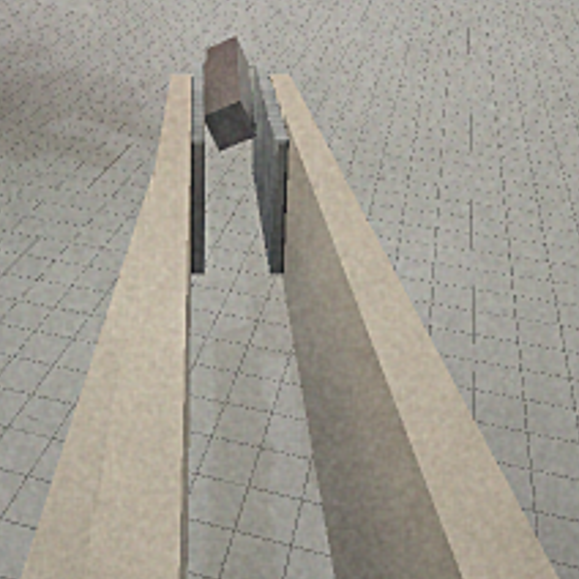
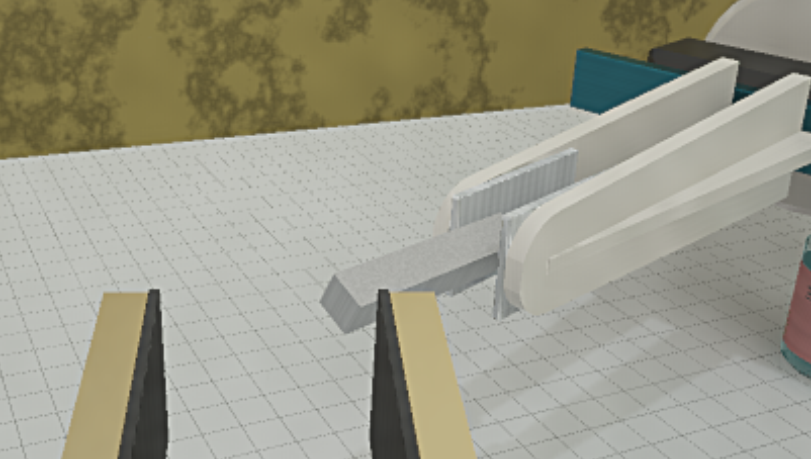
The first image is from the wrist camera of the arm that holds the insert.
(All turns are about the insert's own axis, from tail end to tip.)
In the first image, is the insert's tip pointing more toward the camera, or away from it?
away
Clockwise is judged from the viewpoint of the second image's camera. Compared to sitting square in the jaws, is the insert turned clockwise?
yes
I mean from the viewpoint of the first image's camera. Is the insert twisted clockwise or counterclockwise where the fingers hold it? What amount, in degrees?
25 degrees counterclockwise
